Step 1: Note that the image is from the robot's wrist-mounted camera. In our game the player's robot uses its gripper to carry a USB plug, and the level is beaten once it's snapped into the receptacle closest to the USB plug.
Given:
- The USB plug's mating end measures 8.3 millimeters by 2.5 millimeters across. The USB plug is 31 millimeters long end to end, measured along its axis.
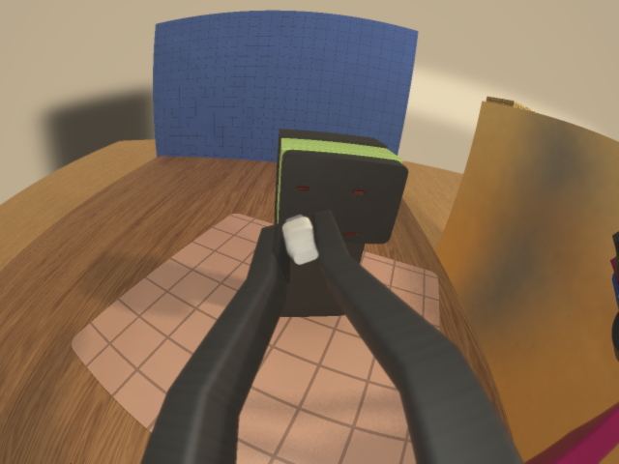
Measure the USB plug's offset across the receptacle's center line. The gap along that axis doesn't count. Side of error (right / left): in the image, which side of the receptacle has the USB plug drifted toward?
Left
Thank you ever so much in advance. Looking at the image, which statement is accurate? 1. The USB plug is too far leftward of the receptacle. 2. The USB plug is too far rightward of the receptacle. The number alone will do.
1
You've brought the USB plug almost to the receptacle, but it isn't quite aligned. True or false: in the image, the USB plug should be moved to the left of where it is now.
False
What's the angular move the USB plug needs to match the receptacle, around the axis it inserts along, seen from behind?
22 degrees clockwise
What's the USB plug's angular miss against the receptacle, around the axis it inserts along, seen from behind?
22 degrees counterclockwise
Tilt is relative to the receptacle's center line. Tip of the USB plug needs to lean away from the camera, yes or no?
No
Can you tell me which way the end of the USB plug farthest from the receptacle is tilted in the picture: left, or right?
Right
